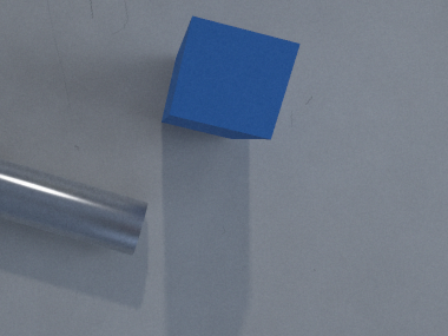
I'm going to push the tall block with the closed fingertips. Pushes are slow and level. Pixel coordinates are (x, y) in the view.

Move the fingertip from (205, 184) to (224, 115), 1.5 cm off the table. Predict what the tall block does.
It slides, and turns counterclockwise by about 20° (seen from above).
